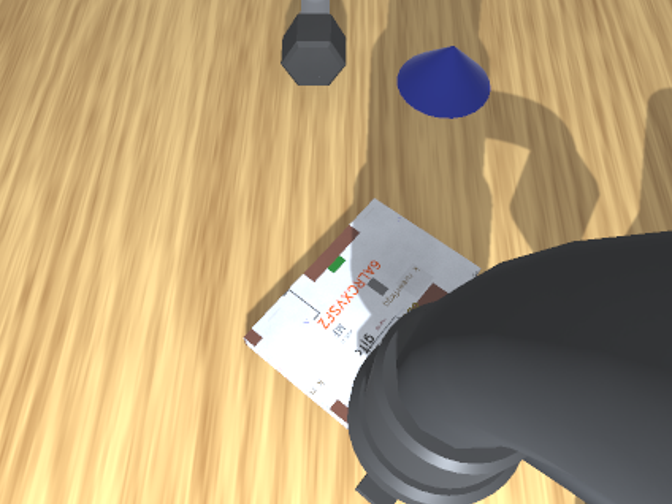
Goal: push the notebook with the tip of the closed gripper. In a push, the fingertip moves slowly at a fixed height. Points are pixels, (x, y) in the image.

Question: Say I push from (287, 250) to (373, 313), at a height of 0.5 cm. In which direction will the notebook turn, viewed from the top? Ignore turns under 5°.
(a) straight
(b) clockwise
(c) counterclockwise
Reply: a
